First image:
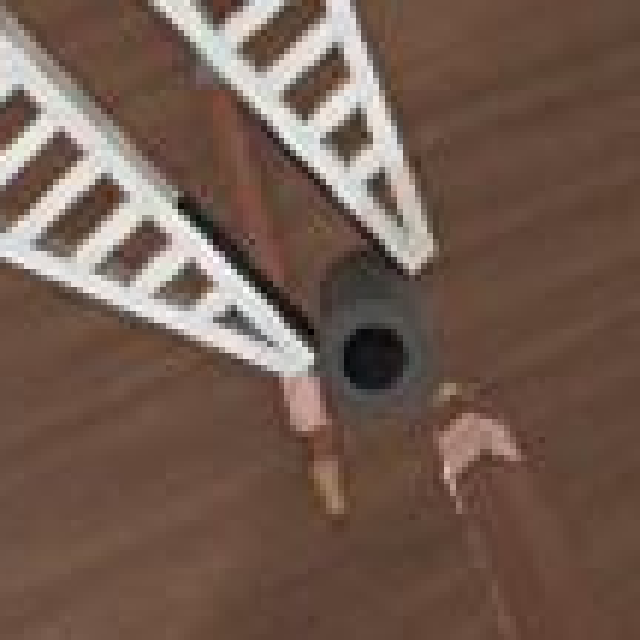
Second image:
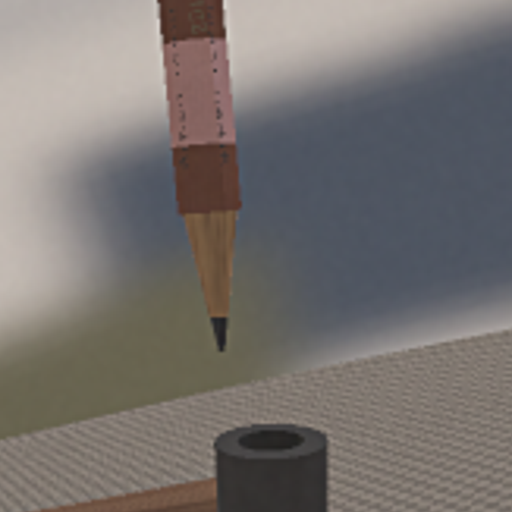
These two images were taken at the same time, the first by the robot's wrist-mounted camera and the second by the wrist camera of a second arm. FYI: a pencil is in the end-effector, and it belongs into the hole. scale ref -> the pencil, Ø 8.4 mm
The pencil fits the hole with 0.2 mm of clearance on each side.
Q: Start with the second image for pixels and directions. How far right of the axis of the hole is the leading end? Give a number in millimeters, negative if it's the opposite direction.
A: -6.1
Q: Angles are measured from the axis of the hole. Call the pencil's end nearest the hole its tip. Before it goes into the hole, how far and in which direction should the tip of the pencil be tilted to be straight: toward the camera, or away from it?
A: 3° away from the camera
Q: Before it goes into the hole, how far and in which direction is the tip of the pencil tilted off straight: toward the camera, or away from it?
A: 3° toward the camera
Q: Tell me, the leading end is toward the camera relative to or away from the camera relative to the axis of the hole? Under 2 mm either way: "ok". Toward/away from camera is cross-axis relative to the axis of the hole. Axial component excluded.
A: away
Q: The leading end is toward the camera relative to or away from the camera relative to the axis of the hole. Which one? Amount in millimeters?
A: away, 6.0 mm
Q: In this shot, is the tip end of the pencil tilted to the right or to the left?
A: It's tilted to the right.
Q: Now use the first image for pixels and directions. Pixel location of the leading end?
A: (443, 381)
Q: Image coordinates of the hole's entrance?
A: (373, 358)
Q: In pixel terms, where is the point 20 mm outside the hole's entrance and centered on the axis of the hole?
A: (376, 398)
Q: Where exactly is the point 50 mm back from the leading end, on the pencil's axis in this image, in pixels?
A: (503, 514)
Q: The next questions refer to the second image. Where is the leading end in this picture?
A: (221, 350)
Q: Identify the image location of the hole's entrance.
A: (271, 440)
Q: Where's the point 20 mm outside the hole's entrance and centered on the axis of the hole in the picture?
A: (266, 291)
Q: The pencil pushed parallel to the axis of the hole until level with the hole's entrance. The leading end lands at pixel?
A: (225, 428)
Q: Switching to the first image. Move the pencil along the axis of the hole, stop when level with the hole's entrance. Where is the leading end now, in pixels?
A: (439, 360)
